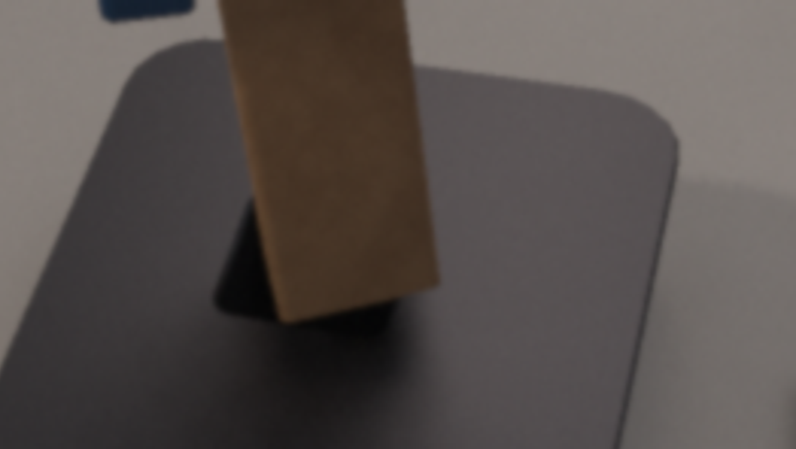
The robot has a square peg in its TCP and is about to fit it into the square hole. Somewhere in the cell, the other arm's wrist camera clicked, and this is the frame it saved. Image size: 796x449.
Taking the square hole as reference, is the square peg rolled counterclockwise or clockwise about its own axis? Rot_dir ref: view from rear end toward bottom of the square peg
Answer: counterclockwise

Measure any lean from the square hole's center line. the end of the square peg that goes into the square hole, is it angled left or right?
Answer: right

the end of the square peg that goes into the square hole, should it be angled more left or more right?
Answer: left

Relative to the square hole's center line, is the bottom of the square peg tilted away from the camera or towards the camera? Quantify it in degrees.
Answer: towards, 15°

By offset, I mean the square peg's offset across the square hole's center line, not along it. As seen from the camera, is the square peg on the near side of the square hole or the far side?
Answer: near

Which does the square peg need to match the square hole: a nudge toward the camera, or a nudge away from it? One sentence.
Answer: It needs a nudge away from the camera.
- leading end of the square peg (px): (350, 266)
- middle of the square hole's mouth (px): (317, 262)
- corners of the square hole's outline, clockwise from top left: (255, 192), (419, 216), (383, 337), (212, 309)
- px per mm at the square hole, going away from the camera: 6.9
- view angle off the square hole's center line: 46°
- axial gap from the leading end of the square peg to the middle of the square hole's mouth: 3.4 mm
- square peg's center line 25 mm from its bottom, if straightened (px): (360, 58)
